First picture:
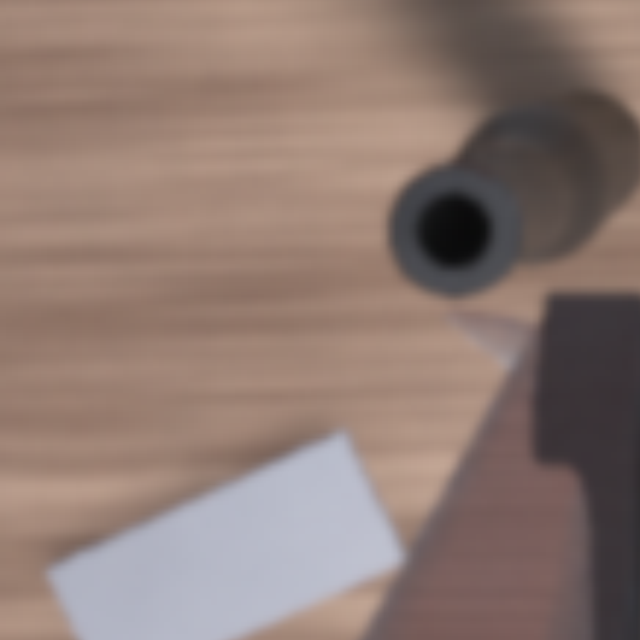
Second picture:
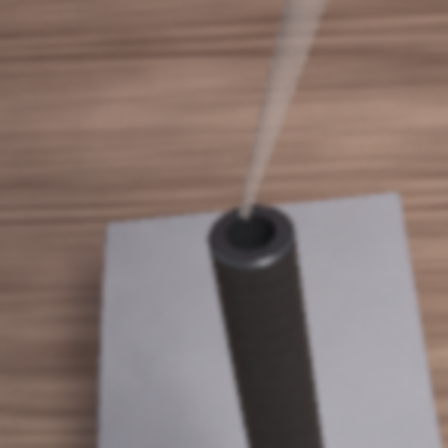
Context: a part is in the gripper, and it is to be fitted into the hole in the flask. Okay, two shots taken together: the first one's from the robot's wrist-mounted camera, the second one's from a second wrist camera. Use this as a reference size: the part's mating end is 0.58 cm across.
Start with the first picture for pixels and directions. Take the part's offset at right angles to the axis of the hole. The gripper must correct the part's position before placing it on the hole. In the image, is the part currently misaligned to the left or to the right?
To the right
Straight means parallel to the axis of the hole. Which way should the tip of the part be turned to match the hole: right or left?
Right
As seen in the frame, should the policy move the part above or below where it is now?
Above
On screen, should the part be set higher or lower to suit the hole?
higher
